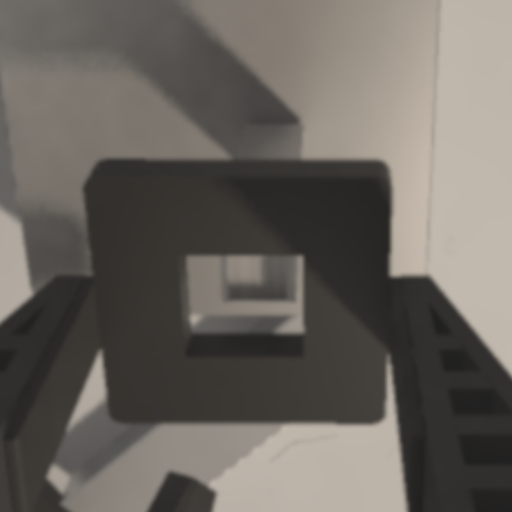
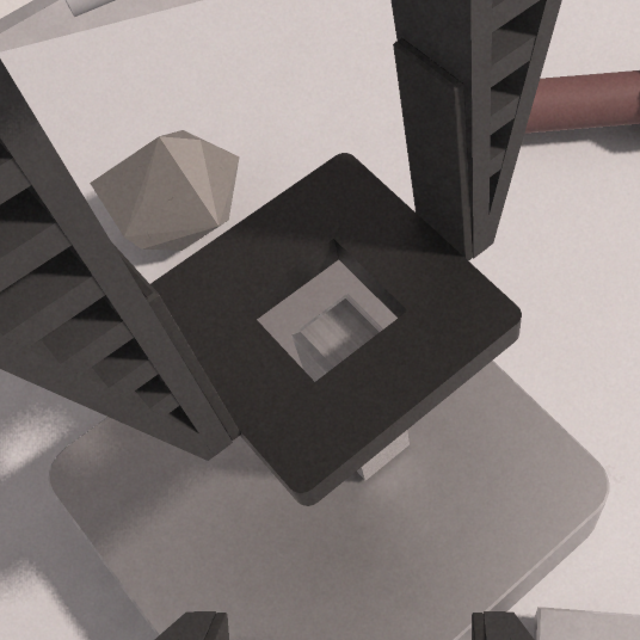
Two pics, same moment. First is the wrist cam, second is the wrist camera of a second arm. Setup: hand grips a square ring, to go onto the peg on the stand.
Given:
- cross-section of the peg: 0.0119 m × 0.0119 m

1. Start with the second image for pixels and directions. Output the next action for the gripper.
It's lined up and straight, so push it straight on.
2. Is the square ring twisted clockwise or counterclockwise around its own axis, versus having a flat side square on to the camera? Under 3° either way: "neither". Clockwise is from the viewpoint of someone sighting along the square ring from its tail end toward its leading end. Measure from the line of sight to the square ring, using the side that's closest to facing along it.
counterclockwise
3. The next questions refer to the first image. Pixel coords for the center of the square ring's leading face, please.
(246, 285)
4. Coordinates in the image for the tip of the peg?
(257, 275)
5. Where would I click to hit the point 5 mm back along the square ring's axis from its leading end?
(243, 304)
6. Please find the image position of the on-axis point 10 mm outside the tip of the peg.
(251, 314)
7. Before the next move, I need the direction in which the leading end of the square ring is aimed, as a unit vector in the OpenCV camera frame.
[0.01, -0.36, 0.93]
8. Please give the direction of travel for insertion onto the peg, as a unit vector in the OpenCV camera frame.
[0.01, -0.36, 0.93]
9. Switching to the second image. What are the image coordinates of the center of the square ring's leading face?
(330, 326)
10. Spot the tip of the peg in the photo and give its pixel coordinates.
(341, 333)
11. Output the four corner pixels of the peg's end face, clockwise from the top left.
(300, 331), (345, 298), (382, 334), (336, 369)
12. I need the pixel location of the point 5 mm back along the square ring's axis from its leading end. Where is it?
(325, 310)
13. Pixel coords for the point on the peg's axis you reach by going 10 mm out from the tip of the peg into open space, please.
(332, 300)
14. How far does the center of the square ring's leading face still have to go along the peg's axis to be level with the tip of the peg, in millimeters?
3 mm
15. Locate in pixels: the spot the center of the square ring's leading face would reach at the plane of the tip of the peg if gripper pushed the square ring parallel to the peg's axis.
(332, 336)
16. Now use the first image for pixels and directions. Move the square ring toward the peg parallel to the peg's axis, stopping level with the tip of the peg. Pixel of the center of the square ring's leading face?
(248, 273)
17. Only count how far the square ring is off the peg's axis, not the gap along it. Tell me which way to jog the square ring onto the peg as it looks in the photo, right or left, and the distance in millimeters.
Right, 1 millimeter
